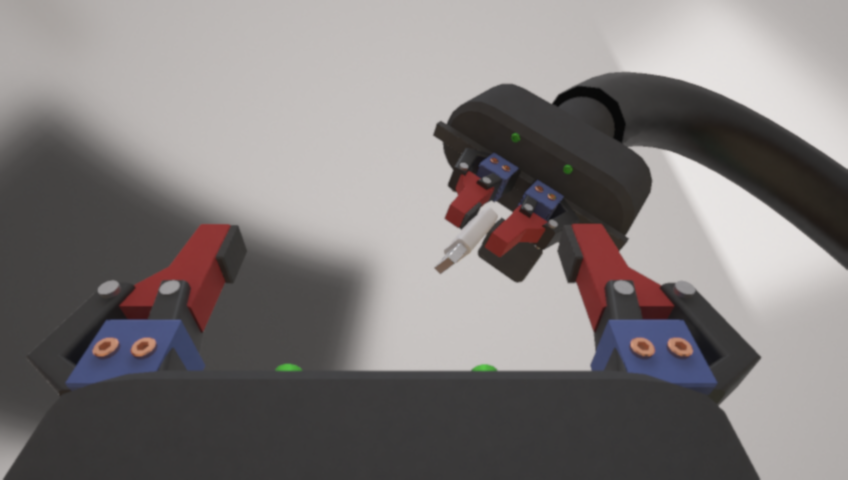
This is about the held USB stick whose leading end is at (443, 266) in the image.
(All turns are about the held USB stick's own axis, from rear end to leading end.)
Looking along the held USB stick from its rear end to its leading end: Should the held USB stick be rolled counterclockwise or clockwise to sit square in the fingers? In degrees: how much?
19 degrees clockwise
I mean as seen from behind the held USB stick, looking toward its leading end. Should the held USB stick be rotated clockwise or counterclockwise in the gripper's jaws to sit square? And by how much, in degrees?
19 degrees clockwise
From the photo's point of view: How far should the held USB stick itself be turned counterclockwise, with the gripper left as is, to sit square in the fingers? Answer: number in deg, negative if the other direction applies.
19
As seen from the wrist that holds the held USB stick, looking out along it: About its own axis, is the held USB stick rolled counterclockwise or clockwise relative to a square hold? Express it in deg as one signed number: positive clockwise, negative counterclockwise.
-19
